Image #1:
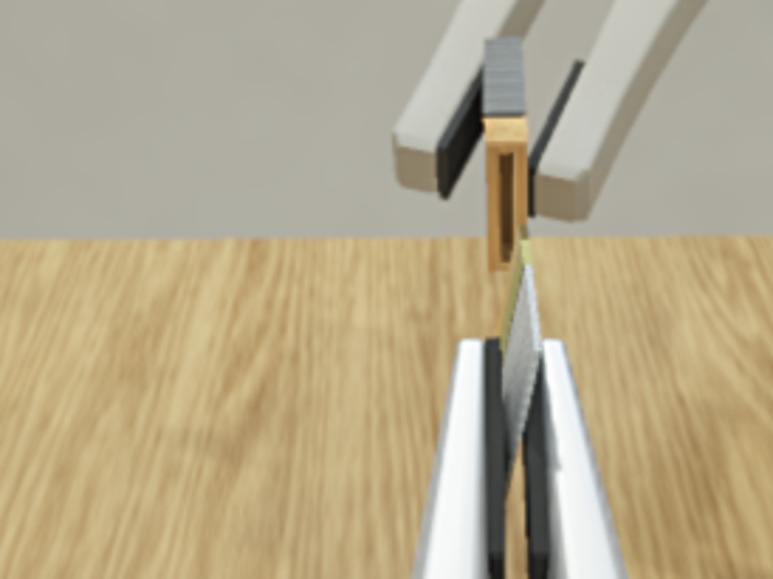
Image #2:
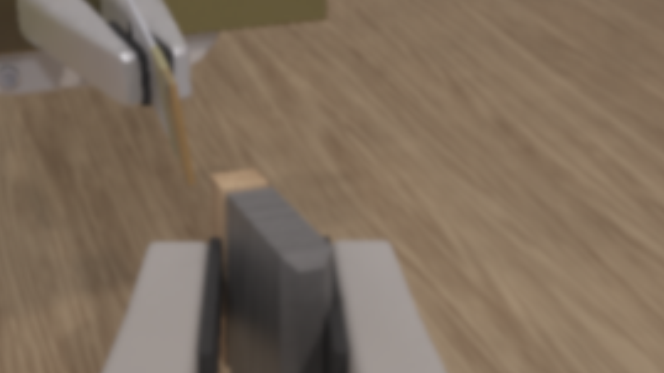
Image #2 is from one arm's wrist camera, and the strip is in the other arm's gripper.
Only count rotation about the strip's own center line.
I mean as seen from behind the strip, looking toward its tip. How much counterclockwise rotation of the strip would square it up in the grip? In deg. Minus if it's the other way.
10

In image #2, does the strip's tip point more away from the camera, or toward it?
toward
